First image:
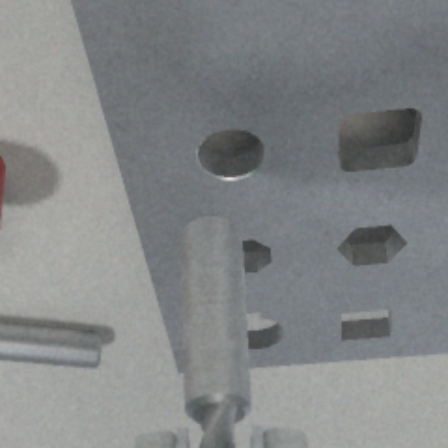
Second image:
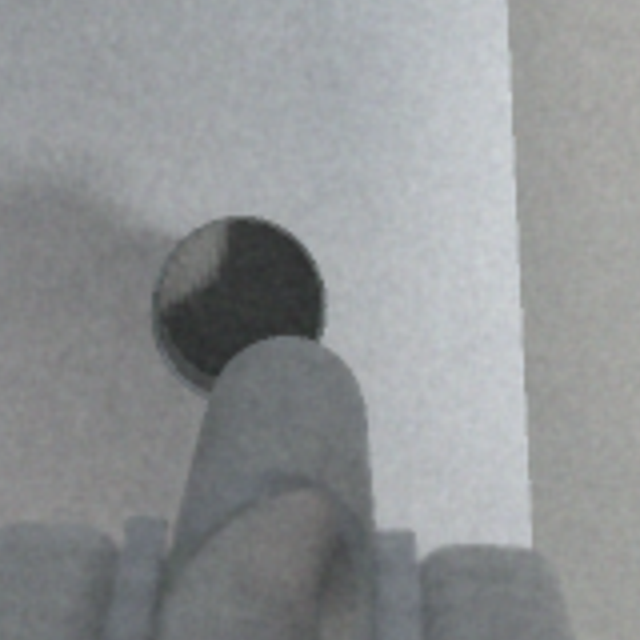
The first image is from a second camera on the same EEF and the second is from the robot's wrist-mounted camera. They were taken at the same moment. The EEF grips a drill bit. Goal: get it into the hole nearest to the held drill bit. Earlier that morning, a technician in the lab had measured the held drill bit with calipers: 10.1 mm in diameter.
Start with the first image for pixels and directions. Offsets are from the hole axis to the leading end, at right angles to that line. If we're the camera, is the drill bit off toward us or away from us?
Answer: toward us

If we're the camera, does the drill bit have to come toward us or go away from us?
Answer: away from us

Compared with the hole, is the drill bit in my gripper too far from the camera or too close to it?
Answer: It's too close to the camera.

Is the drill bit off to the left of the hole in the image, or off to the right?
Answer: It's off to the left.

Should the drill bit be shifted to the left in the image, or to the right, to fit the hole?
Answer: It should be shifted to the right.

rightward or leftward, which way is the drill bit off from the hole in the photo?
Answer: leftward
